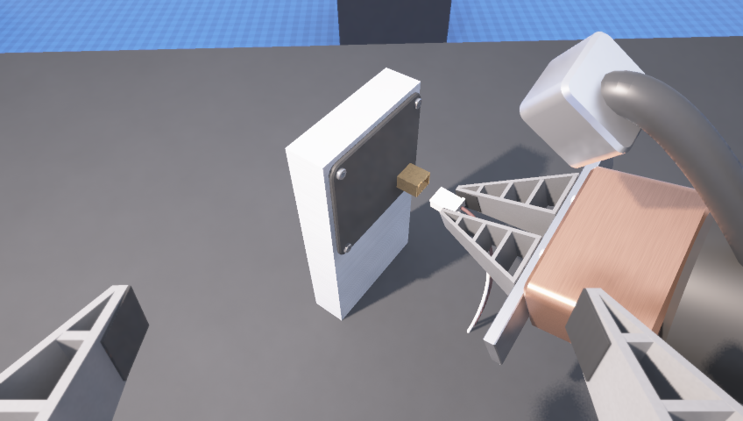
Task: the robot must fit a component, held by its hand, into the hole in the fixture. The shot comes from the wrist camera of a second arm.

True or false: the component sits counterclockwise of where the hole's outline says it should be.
True.

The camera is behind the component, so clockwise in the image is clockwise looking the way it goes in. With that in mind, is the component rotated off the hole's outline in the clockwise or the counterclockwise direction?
It's rotated off in the counterclockwise direction.

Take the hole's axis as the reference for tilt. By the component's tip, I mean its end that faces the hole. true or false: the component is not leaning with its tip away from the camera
false

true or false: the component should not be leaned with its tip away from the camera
true

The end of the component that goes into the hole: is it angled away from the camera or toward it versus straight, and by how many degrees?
Away from the camera, 5°

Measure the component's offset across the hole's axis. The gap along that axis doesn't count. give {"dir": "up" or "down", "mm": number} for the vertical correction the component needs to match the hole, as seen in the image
{"dir": "up", "mm": 2.8}

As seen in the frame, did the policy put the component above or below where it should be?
Below
